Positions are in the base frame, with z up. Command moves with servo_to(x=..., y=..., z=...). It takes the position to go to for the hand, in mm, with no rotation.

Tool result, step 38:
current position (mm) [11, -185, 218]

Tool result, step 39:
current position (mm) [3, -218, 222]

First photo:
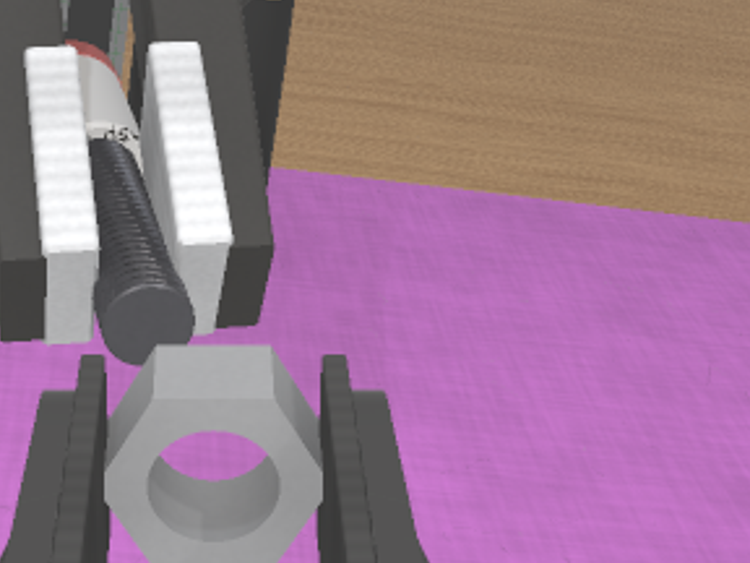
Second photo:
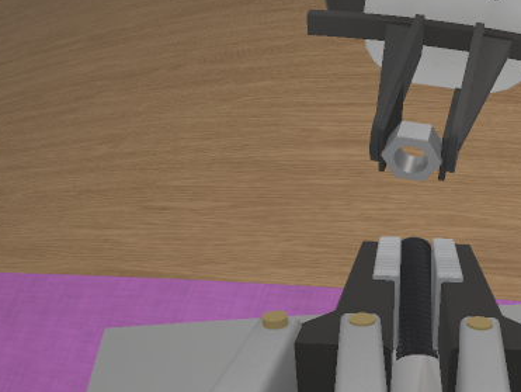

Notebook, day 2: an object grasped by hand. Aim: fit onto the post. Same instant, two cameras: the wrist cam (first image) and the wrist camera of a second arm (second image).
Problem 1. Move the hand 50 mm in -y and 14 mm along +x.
servo_to(x=17, y=-268, z=222)
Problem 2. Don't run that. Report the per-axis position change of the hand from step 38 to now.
[-8, -33, 4]
